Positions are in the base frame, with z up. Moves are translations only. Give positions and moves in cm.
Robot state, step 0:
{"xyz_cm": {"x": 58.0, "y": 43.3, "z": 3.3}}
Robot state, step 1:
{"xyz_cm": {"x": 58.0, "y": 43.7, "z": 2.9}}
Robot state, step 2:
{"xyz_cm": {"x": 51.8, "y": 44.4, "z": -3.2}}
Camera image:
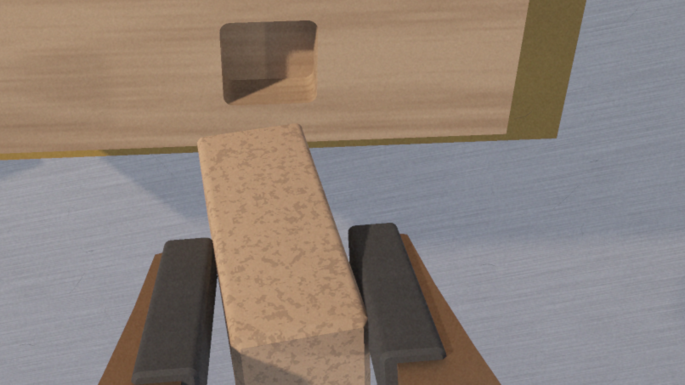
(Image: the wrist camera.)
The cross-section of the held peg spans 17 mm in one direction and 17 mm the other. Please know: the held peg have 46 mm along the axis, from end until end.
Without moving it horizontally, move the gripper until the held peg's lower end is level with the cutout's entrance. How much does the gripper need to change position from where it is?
{"x": 0.0, "y": 0.0, "z": -3.3}
